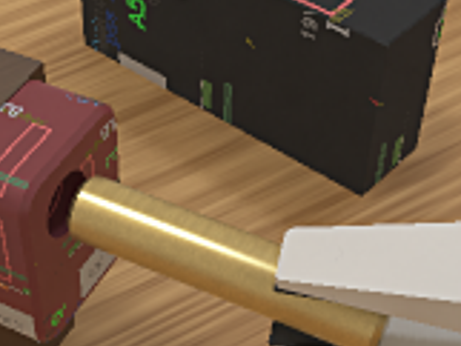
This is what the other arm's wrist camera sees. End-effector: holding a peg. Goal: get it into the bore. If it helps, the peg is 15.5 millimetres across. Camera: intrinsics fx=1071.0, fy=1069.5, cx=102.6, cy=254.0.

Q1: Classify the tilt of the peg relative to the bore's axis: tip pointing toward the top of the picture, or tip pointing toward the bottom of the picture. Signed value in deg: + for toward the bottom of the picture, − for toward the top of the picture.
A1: 0
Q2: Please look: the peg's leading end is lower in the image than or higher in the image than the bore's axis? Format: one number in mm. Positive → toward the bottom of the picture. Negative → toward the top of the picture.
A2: -0.9
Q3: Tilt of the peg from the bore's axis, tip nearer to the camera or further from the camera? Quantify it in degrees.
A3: nearer, 4°
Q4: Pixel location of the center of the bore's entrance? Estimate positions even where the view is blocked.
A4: x=67, y=204
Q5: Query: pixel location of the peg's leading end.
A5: x=81, y=205
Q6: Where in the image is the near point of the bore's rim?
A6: x=52, y=198
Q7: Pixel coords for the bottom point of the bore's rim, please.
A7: x=53, y=238
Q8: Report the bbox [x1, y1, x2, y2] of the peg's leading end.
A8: [67, 179, 94, 231]
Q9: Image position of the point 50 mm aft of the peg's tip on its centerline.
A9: x=288, y=286
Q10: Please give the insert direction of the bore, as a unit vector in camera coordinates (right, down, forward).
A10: [-0.86, -0.35, 0.38]
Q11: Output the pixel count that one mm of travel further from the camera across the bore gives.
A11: 1.9
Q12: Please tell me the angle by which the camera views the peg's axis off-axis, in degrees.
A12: 70°
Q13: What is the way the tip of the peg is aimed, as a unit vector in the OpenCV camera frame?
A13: [-0.88, -0.36, 0.32]
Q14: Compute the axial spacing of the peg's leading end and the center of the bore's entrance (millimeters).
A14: 2.7 mm
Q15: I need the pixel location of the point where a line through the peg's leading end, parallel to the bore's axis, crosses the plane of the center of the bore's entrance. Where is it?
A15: x=71, y=201
